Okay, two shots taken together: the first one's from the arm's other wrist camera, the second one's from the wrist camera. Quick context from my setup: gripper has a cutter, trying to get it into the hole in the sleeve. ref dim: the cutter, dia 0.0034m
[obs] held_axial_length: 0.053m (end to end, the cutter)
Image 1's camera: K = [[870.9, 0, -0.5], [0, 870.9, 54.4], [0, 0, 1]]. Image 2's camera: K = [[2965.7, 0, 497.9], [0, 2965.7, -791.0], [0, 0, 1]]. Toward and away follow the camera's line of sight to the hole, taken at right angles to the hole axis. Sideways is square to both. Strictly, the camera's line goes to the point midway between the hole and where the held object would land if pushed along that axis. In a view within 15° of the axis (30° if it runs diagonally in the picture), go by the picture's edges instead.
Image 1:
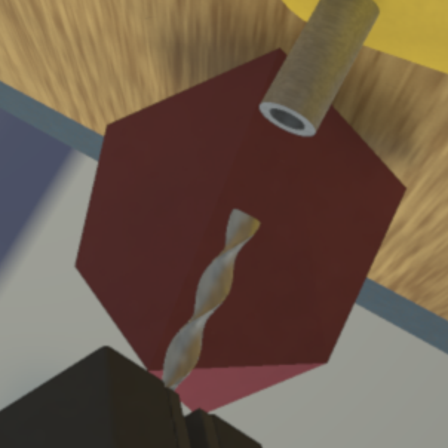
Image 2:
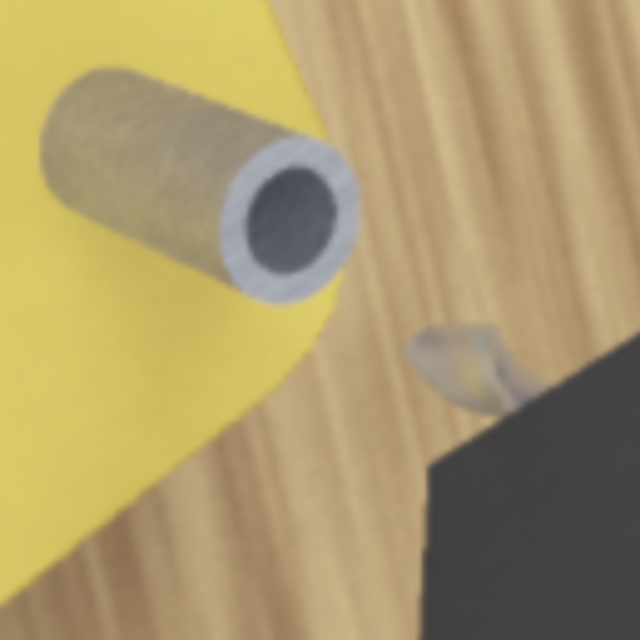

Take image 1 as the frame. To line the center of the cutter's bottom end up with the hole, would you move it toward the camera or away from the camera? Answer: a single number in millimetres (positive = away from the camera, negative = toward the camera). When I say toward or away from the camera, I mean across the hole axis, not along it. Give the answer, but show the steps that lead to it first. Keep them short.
Image 1: leading end at [246, 216], hole at [287, 119]
Image 2: leading end at [440, 343], hole at [291, 220]
Let g be the gap along the axis, d the offset away from image 1's camera, and s the offset to the right in image 1
s ≈ 1.3 mm
In image 1 it looks 12.3 mm out along the axis: 0.94 g + 0.35 d = 12.3
In image 2 it looks 2.1 mm across the axis (down is positive): -0.79 d + 0.61 s = 2.1
Solving: g = 13.7 mm, d = -1.7 mm
Final answer: 1.7

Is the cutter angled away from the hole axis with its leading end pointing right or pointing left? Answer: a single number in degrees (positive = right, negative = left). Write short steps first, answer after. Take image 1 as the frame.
Leading end at [246, 216]
10 mm back along its center line: [211, 292]
If it were straight, that would be at [206, 289]
The difference has a component of 5.8 px right
At about 9.16 px/mm, that's 5.8 / 9.16 = 0.6 mm
Its tail end leans asin(0.6 / 10) = 3° that way, so its leading end points left
Final answer: -3

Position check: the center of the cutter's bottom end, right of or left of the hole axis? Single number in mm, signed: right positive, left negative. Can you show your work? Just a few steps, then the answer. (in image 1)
Leading end at [246, 216], hole at [287, 119]
Gap along the axis ≈ 13.8 mm
Pushed straight in, it lands at [299, 120]
Its miss has a component of 11.5 px right
Scale that way ≈ 8.53 px/mm
Offset = 11.5 / 8.53 = 1.3 mm
Final answer: 1.3
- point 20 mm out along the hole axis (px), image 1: [210, 257]
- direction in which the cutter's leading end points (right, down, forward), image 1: [0.49, -0.82, 0.29]
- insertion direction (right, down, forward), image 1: [0.54, -0.80, 0.25]
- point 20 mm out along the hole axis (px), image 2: [548, 330]
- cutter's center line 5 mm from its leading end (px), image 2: [503, 380]
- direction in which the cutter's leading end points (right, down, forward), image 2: [-0.51, 0.04, 0.86]
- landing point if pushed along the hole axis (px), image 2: [271, 266]
